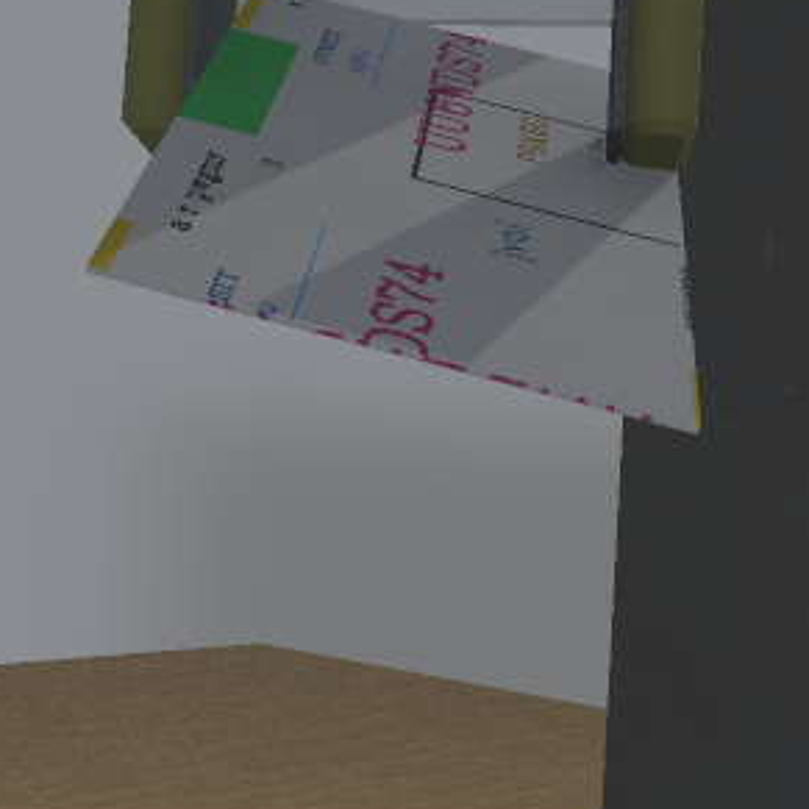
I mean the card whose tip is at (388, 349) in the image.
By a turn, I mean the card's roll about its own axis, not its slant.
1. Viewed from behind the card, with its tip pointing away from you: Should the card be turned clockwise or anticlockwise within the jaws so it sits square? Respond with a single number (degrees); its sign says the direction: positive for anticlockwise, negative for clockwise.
-14

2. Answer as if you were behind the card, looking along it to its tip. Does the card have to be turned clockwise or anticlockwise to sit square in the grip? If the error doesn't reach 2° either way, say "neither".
clockwise
